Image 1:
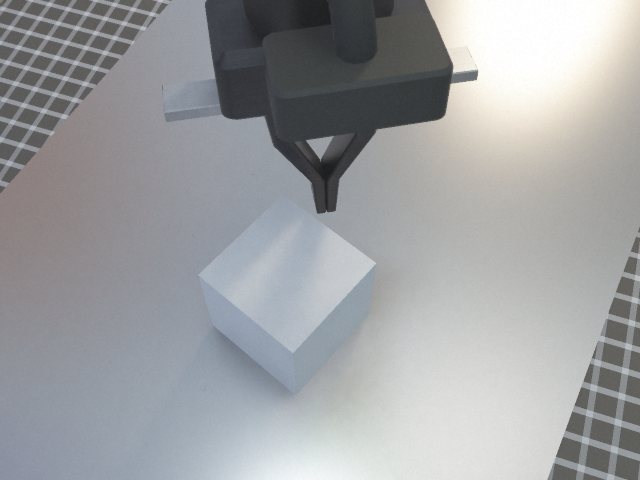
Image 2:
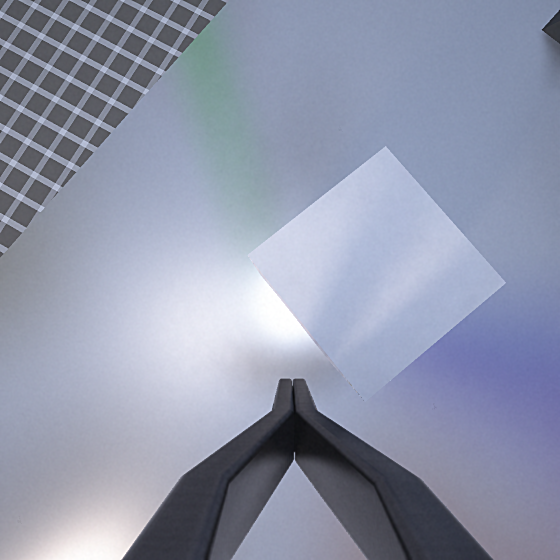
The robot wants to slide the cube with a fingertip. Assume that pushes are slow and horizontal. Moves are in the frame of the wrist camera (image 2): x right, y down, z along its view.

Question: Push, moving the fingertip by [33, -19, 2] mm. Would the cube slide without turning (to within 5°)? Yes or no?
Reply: No
